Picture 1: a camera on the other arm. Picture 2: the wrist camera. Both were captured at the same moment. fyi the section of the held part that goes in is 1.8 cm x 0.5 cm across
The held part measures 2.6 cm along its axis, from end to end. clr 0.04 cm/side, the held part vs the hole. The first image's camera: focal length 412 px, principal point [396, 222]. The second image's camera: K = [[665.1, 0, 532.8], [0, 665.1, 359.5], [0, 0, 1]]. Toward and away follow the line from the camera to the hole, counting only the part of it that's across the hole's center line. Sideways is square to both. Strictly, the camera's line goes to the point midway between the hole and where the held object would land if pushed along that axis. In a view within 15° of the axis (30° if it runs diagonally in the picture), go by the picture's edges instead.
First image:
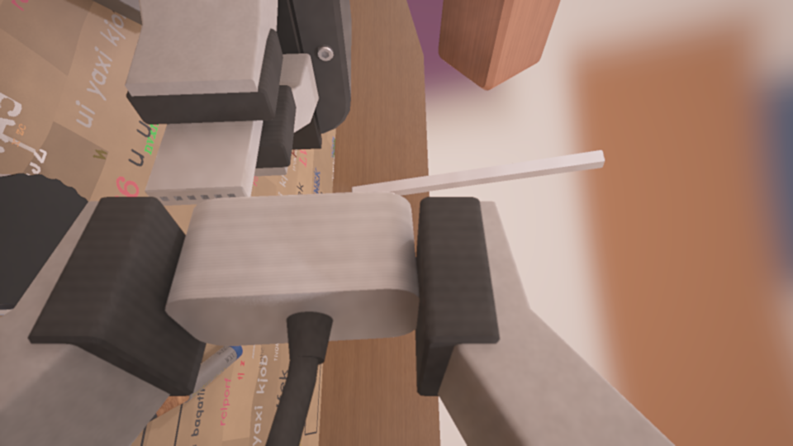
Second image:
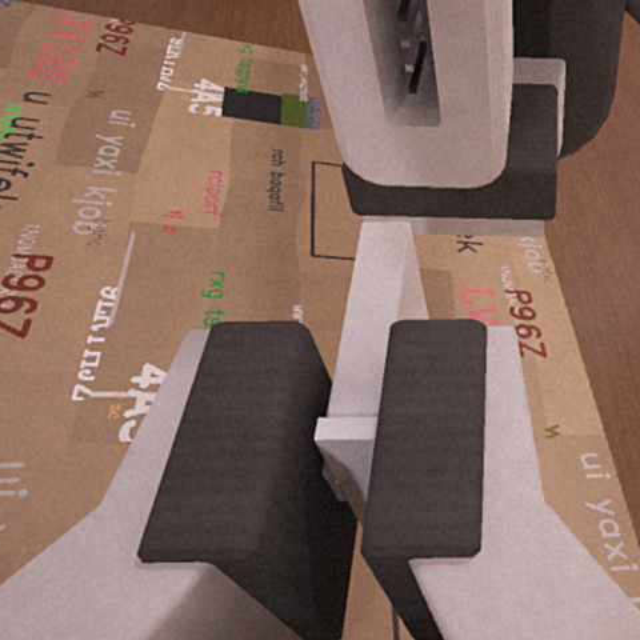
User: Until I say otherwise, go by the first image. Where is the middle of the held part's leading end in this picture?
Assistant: [198, 197]
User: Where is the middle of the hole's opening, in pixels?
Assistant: [316, 223]
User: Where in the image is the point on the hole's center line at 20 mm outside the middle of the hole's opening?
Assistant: [322, 141]
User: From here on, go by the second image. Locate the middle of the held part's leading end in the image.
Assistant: [399, 278]
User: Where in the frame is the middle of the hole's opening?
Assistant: [401, 39]
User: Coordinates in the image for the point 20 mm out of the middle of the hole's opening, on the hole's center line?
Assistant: [363, 182]
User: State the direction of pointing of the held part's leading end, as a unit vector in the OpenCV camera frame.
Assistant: [-0.02, -0.82, 0.57]
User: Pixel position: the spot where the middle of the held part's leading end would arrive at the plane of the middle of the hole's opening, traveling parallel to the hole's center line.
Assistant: [410, 223]
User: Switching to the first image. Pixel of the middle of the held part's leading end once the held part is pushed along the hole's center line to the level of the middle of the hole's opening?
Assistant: [187, 237]
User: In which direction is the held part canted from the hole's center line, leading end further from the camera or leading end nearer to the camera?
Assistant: further
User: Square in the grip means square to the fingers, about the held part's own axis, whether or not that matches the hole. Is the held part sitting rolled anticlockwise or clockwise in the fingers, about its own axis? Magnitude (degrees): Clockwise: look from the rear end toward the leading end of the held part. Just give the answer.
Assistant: 0°
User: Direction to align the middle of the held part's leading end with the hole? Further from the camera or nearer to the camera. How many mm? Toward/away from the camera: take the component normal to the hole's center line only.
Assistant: nearer, 10.7 mm
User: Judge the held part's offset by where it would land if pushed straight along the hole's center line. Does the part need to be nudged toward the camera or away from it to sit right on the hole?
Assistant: Toward it
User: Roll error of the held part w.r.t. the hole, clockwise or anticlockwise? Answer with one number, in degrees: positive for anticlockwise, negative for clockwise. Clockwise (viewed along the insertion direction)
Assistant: 0
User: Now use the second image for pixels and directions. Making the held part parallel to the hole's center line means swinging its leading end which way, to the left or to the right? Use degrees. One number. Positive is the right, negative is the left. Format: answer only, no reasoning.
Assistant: 3
